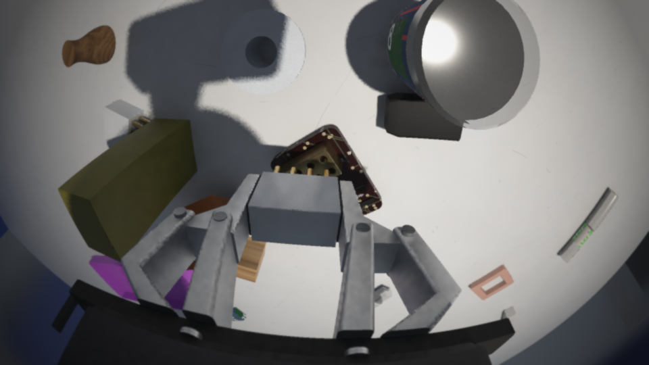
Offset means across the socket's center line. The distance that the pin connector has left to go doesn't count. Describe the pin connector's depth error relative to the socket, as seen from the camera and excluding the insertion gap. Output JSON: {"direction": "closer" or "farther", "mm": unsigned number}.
{"direction": "closer", "mm": 2.5}
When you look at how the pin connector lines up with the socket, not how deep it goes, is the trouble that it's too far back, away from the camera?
No
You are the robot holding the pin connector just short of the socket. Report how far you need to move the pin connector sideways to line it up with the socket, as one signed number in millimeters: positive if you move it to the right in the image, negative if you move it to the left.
+3.1 mm
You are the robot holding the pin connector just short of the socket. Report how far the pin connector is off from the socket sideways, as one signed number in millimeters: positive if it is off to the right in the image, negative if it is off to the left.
-3.1 mm
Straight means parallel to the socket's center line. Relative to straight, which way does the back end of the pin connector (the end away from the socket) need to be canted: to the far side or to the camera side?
Far side
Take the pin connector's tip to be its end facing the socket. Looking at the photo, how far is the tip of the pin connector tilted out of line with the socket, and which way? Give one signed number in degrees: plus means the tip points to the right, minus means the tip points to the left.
-3.7°
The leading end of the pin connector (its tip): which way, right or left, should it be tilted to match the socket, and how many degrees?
Right, 3.7°
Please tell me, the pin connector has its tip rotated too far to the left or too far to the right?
Too far to the left.
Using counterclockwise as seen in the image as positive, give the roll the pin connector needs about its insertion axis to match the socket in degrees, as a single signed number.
37.4
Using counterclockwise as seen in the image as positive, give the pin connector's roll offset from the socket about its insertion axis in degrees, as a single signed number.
-37.4
